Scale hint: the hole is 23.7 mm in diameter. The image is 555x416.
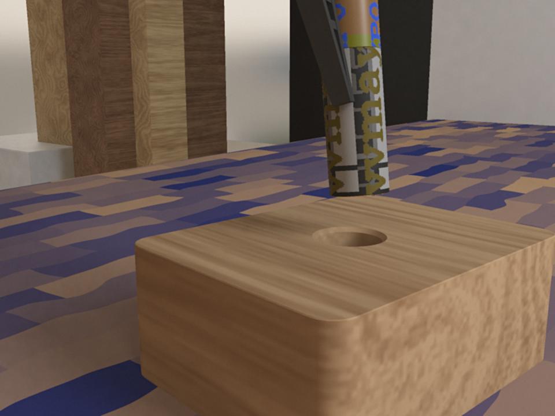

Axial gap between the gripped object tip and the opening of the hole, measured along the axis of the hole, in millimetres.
15.8 mm
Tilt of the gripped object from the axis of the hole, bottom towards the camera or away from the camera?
Towards
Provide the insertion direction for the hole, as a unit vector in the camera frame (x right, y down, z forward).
[0.00, 0.98, 0.22]
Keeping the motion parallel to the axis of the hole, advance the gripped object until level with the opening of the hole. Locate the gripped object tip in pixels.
(358, 237)
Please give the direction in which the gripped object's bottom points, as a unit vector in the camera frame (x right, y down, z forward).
[0.08, 0.99, 0.09]
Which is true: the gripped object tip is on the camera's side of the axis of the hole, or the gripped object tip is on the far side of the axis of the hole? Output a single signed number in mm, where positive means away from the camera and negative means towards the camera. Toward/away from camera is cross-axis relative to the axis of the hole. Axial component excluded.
-1.3
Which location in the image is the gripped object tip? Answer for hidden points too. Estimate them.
(359, 194)
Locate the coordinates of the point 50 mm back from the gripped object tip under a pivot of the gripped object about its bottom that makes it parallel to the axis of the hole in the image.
(363, 48)
